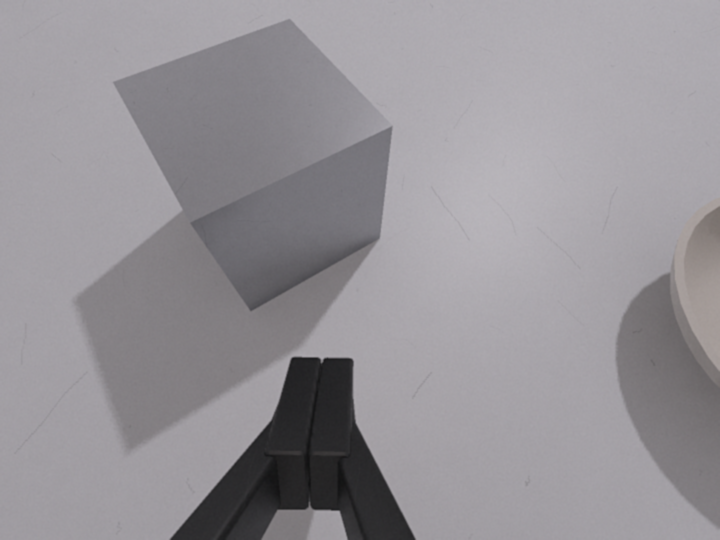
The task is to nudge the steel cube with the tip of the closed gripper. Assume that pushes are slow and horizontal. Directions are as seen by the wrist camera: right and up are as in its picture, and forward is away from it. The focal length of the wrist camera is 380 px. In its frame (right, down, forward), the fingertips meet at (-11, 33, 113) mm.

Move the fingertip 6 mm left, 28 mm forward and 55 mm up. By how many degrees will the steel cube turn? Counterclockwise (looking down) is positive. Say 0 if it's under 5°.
10

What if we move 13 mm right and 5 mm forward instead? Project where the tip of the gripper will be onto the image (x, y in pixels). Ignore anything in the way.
(366, 377)
